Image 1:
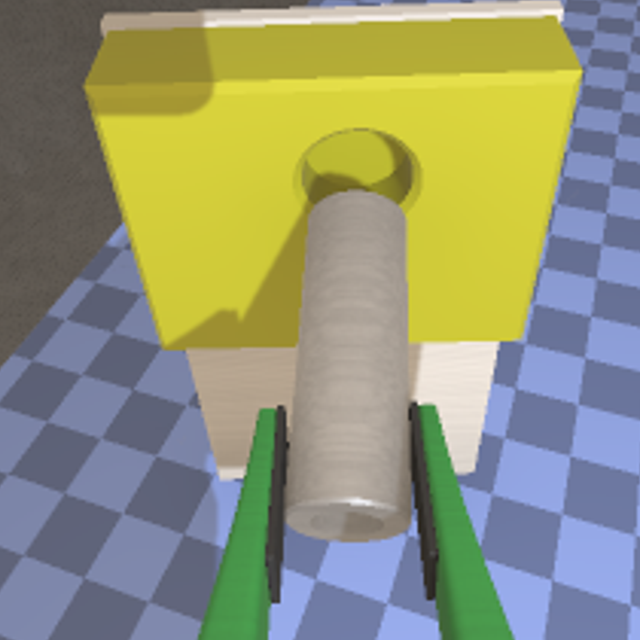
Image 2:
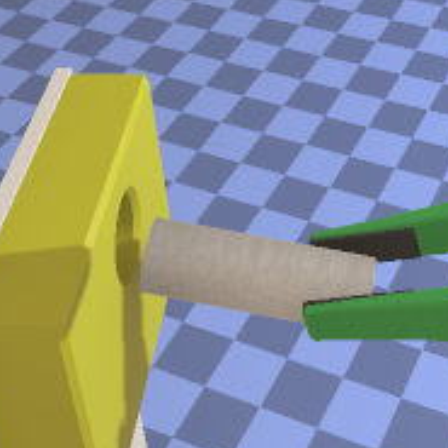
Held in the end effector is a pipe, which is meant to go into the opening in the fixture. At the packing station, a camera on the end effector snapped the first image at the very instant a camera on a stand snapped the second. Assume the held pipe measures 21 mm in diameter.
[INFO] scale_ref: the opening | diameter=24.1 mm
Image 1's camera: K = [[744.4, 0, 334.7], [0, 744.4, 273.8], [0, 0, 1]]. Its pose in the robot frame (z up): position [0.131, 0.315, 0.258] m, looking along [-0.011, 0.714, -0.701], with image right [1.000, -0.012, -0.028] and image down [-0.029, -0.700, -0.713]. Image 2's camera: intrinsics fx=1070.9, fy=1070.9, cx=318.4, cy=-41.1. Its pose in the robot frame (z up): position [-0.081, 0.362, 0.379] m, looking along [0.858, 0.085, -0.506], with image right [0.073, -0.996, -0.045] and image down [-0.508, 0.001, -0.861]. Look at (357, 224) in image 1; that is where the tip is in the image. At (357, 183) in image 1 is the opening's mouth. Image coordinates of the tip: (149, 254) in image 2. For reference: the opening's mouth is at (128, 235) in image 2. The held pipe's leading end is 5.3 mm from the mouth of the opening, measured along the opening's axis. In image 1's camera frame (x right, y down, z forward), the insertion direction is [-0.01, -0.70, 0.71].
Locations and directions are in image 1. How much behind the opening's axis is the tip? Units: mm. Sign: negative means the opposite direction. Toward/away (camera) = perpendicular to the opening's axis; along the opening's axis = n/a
6.8
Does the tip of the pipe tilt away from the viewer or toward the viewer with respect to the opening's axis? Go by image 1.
Toward
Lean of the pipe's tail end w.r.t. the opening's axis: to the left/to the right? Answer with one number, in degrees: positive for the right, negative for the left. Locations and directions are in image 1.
-4
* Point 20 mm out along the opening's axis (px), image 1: (361, 247)
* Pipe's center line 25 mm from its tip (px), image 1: (353, 322)
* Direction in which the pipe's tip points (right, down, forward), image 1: [0.04, -0.81, 0.59]
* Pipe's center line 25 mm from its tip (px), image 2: (235, 270)
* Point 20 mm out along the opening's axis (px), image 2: (198, 237)
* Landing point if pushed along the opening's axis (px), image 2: (131, 253)
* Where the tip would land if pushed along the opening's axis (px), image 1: (356, 208)
